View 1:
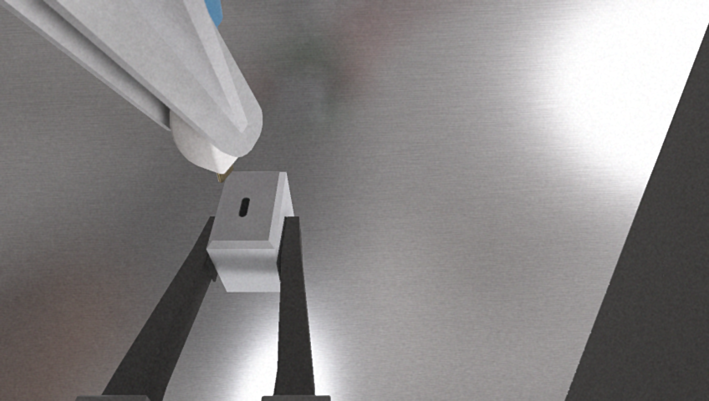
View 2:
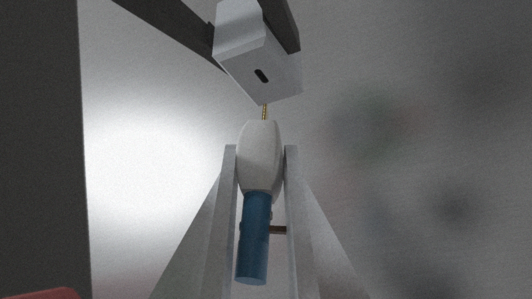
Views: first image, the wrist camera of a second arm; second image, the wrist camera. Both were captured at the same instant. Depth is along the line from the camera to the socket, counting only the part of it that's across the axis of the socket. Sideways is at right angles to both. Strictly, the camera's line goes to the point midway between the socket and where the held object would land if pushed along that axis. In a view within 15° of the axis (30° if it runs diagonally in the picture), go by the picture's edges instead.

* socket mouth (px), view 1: (244, 207)
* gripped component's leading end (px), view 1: (226, 175)
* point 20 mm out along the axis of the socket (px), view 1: (231, 165)
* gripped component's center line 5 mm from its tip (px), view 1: (223, 163)
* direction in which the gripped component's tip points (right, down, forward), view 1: [-0.09, 0.65, 0.76]
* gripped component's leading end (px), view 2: (265, 108)
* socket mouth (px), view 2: (261, 76)
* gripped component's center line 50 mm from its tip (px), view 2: (253, 250)
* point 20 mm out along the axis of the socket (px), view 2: (261, 119)
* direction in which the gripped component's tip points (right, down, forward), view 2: [0.08, -0.89, 0.45]
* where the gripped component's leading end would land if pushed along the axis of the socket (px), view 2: (265, 73)
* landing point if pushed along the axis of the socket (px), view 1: (237, 208)
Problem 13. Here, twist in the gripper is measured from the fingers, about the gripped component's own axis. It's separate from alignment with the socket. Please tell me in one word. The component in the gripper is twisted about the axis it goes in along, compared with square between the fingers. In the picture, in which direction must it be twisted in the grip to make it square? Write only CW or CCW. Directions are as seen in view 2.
CW
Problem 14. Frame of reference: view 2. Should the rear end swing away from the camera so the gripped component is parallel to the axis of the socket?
no
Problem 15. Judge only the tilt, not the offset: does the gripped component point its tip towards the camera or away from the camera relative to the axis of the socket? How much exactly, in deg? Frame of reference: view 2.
towards, 2°
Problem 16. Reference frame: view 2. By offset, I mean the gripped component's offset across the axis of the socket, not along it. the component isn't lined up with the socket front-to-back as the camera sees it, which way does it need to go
back, away from the camera
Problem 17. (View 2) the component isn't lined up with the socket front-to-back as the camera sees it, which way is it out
forward, toward the camera
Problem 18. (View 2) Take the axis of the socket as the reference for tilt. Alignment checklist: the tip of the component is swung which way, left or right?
right
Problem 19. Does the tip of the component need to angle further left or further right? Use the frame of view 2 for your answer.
Further left
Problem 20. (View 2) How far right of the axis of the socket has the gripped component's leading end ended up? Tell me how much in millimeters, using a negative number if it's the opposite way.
2
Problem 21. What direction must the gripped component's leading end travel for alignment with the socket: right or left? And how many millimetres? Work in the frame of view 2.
left, 2 mm
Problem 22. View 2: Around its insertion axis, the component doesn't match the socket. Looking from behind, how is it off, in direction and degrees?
Clockwise by 21°
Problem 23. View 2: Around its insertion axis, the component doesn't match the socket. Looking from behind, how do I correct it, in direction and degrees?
Counter-clockwise by 21°
